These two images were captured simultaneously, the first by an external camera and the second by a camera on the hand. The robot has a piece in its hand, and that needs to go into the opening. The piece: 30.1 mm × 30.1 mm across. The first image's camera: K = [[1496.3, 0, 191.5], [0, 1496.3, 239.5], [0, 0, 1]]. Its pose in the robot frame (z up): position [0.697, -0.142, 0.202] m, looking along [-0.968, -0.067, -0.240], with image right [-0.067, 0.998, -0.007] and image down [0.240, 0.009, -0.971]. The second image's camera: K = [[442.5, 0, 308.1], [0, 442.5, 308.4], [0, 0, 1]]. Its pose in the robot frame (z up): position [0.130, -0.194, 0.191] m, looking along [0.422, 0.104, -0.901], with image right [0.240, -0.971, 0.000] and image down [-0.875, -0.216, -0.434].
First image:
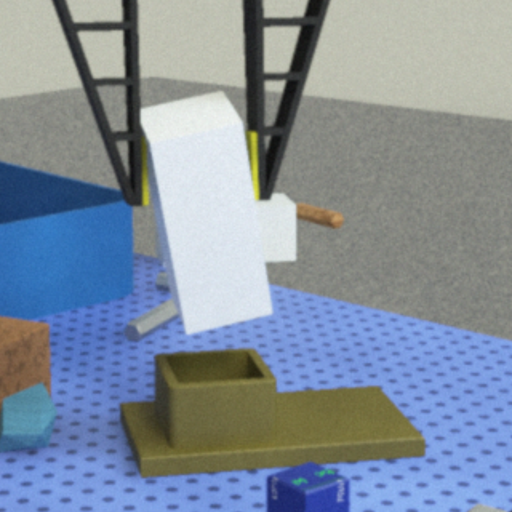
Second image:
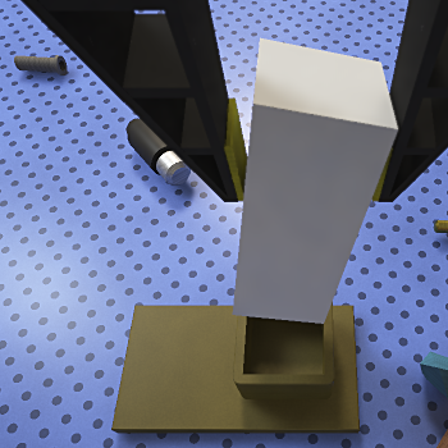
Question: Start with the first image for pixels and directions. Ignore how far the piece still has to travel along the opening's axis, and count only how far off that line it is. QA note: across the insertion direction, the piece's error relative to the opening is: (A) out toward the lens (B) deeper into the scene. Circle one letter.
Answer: A
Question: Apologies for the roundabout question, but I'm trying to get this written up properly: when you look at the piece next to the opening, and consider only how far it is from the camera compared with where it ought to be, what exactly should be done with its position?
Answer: Move it farther from the camera
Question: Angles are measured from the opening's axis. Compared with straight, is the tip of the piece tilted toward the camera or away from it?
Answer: The tip is tilted 13.4° away from the camera.
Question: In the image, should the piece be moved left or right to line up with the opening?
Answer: Left
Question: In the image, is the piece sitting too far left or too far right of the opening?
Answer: Right
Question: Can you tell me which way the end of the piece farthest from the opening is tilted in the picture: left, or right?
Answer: Left
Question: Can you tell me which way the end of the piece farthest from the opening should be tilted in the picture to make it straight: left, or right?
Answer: Right
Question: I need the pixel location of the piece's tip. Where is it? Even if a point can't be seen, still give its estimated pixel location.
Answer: [220, 303]
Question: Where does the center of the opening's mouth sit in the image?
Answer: [214, 366]
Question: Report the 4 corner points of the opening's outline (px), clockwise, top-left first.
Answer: [164, 355], [247, 350], [265, 377], [178, 383]
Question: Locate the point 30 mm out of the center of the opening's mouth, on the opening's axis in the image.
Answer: [213, 285]
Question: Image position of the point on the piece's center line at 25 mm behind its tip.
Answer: [209, 240]
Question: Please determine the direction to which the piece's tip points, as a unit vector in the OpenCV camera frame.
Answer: [0.16, 0.88, 0.45]
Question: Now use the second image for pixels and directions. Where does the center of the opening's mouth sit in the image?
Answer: [284, 336]
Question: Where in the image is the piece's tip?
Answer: [279, 284]
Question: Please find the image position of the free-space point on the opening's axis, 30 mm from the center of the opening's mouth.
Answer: [280, 302]
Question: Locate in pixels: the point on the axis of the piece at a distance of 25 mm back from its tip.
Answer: [291, 231]
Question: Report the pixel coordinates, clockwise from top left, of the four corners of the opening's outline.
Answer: [247, 301], [323, 301], [324, 374], [242, 374]
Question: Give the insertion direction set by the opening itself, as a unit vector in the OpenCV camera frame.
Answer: [0.00, 0.43, 0.90]
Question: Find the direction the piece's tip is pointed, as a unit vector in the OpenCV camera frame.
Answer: [-0.19, 0.59, 0.78]
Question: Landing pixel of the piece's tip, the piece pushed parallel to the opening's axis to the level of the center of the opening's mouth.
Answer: [283, 315]
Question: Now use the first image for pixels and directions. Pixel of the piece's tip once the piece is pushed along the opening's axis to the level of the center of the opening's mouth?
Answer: [220, 374]
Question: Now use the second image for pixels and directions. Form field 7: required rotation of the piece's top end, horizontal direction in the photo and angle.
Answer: Left, 12.5°
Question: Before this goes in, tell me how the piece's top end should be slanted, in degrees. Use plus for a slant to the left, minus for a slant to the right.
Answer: +12.5°
